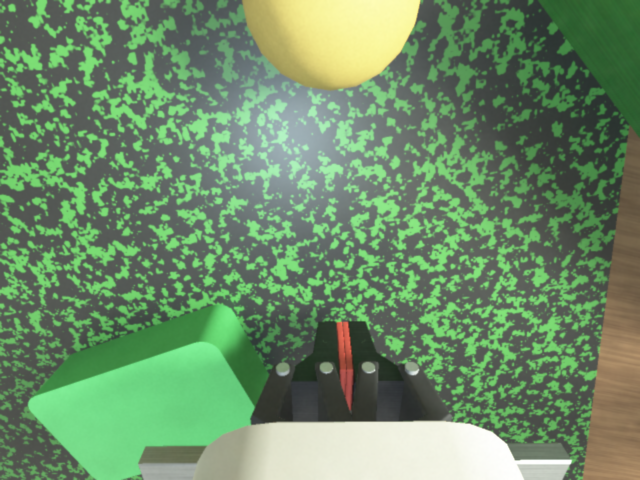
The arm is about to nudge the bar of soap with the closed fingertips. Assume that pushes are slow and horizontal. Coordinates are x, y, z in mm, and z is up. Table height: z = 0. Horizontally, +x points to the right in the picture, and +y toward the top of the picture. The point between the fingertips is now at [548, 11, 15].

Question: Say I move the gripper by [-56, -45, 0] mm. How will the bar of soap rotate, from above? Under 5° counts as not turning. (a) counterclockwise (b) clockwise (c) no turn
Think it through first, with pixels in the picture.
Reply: The push goes from [341, 340] to [221, 417].
In the picture, it goes mostly left.
The center of mass is at [162, 395].
The push's line passes below the center of mass.
Pushing left, below the center of mass, turns it clockwise.
Answer: b

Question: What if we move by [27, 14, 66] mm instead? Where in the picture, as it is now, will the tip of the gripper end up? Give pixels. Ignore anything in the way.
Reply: [462, 460]

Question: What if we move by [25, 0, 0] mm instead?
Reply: [399, 340]
